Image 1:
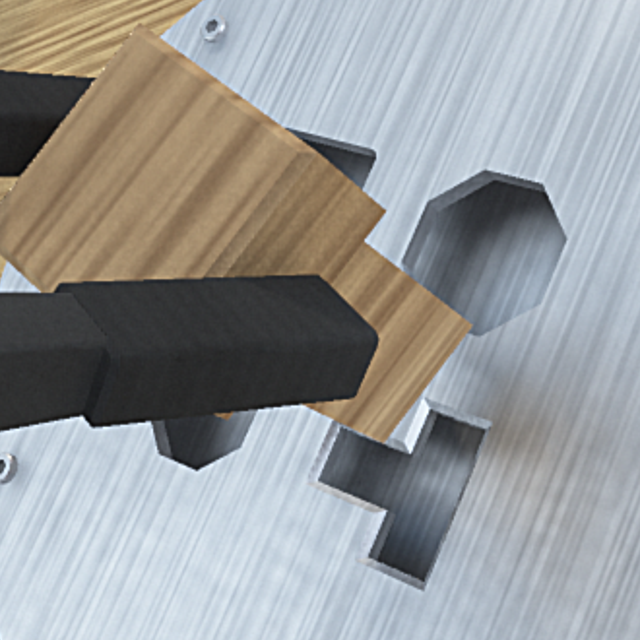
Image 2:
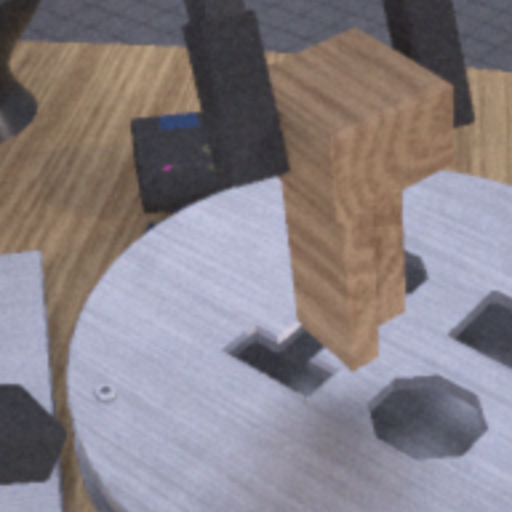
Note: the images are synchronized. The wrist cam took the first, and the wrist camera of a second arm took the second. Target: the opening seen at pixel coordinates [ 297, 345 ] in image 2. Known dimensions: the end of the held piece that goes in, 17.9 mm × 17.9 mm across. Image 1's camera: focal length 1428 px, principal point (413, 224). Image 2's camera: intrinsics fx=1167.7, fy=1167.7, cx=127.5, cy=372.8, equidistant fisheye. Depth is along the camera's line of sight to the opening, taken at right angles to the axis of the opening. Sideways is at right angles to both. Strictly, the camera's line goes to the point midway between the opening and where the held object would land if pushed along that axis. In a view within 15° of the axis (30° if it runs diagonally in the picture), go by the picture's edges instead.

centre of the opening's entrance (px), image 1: (386, 476)
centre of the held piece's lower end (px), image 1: (377, 343)
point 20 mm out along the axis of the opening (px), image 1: (308, 436)
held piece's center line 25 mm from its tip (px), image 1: (288, 287)
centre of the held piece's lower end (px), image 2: (361, 324)
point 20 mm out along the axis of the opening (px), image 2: (299, 268)
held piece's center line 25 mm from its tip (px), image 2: (355, 225)
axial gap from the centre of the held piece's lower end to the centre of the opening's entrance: 12.3 mm
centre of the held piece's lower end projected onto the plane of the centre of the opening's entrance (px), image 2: (357, 371)
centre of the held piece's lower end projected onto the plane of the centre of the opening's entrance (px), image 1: (420, 372)
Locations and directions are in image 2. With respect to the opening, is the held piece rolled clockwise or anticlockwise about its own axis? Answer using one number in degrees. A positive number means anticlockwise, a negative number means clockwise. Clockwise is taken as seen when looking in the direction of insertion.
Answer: -17
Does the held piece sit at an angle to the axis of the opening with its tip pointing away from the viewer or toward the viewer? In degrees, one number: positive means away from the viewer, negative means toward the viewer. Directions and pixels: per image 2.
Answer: 4
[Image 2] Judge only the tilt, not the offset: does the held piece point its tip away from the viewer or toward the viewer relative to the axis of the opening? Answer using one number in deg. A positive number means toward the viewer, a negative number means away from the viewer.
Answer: -4
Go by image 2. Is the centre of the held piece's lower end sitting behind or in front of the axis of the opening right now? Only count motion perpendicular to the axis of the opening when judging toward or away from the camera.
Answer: in front
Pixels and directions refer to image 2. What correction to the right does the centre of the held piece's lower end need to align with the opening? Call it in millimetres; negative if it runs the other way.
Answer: -12.5
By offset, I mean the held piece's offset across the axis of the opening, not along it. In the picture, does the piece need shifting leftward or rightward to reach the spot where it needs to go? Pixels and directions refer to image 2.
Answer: It needs shifting leftward.
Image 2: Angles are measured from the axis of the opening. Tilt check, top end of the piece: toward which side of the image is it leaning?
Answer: Left
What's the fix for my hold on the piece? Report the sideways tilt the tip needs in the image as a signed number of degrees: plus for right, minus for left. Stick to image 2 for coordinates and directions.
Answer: -5°
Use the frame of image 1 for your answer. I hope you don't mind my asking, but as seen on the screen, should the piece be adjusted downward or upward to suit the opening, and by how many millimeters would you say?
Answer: Downward, 13.8 mm
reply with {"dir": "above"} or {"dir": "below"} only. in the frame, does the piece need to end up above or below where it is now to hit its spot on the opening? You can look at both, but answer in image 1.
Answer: {"dir": "below"}
